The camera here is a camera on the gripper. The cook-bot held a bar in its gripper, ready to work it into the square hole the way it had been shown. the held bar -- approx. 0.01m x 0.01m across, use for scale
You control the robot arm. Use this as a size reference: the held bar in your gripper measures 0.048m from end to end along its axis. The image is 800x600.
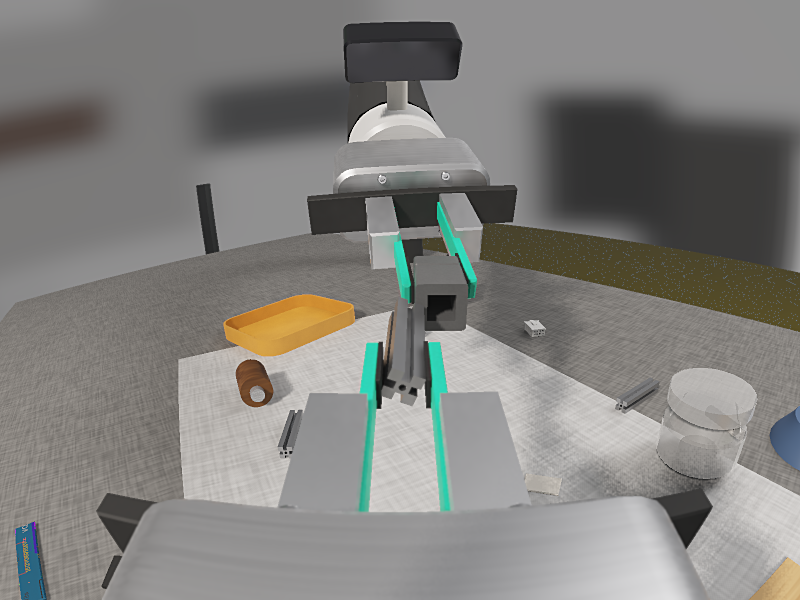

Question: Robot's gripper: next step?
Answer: Roll the bar 22.0° anticlockwise, as seen from its tail end. Move the bar 13.2 mm to the right. Then push it straight in.
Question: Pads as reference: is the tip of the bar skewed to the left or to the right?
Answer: Right
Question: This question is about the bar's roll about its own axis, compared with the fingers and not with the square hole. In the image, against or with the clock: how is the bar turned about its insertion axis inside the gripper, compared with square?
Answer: with the clock
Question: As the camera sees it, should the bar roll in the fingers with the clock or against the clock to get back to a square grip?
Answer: against the clock
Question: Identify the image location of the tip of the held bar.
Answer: [406, 312]
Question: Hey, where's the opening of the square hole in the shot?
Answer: [441, 308]
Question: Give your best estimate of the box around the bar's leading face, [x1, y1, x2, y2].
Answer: [388, 296, 423, 328]
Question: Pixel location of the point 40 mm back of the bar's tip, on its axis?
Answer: [403, 371]
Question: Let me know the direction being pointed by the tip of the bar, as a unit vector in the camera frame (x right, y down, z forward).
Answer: [0.03, -0.40, 0.91]
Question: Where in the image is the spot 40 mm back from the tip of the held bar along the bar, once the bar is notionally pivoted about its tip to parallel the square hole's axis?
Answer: [407, 371]
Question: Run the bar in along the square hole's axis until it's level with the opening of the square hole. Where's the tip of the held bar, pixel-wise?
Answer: [406, 311]
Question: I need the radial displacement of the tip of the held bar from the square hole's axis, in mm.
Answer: 13.2 mm
